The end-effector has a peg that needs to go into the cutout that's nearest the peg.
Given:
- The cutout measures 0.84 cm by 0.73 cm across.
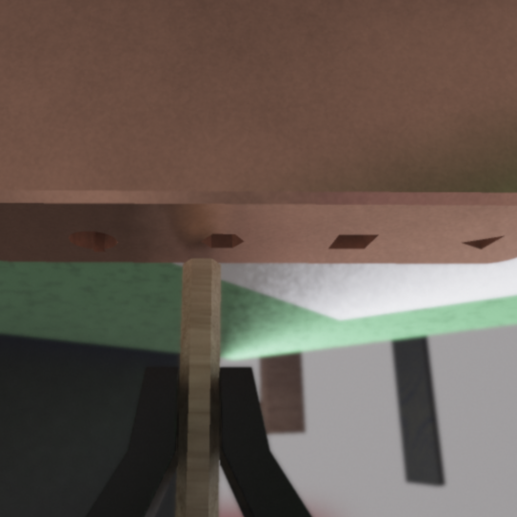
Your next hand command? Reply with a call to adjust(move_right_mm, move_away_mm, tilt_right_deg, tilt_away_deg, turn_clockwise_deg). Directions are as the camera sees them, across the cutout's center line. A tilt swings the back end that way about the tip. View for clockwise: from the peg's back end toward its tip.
adjust(4.2, -6.5, 1, 0, 0)
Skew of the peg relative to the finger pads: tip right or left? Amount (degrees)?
Right, 1.1°
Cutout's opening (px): (222, 241)
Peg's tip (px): (201, 264)
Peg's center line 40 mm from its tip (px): (198, 469)
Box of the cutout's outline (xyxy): [202, 233, 243, 248]
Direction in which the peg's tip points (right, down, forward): [0.02, -0.97, 0.24]
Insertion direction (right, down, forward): [0.01, -0.97, 0.24]
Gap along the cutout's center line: 2.4 mm
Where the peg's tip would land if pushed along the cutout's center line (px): (201, 253)
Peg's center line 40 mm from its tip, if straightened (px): (201, 469)
